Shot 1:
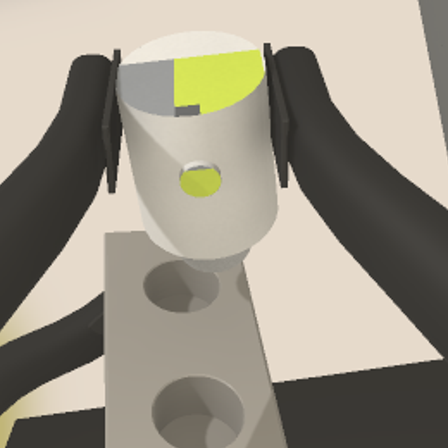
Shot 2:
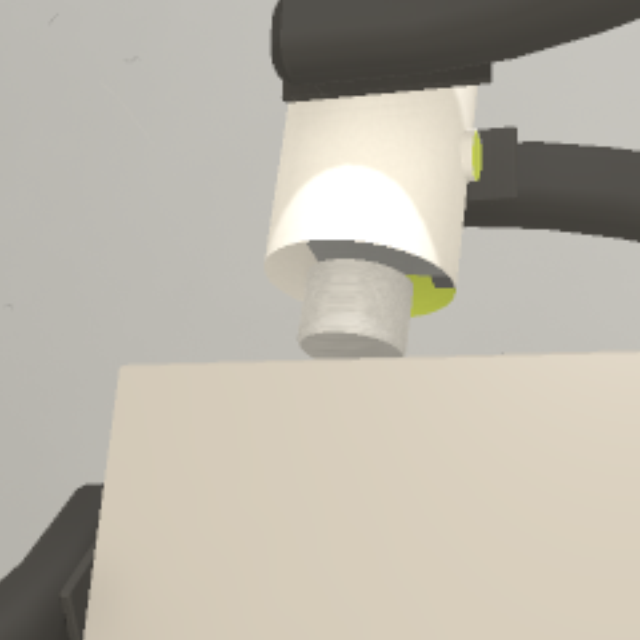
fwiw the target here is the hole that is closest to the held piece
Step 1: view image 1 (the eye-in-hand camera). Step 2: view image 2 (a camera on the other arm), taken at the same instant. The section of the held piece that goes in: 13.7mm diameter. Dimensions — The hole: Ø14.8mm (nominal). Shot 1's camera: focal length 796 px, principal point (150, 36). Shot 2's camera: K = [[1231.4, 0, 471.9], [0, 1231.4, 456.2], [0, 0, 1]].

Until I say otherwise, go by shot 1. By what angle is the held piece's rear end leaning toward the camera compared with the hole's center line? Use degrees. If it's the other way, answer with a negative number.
6.6

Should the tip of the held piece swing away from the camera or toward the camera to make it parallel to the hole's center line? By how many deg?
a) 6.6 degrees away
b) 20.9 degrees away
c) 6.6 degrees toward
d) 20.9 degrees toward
c

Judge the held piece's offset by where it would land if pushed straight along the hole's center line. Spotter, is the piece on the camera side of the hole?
Yes

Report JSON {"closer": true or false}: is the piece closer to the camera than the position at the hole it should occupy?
{"closer": true}

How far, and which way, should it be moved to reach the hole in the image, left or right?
6 mm left

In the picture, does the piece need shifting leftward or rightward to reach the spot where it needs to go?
It needs shifting leftward.
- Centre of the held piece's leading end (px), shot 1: (214, 245)
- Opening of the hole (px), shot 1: (182, 284)
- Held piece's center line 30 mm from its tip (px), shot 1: (195, 117)
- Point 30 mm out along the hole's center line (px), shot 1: (181, 154)
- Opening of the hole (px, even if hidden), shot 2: (310, 418)
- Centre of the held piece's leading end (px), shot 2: (351, 351)
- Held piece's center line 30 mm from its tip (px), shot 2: (378, 138)
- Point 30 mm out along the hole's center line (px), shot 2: (323, 205)
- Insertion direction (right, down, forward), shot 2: [-0.01, 0.92, -0.40]
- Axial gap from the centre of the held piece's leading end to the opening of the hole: 12 mm
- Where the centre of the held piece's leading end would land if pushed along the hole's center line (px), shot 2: (347, 437)
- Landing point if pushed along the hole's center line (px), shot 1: (213, 295)

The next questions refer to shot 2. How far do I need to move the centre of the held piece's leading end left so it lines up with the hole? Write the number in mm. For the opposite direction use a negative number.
5

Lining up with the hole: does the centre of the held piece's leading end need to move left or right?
Left
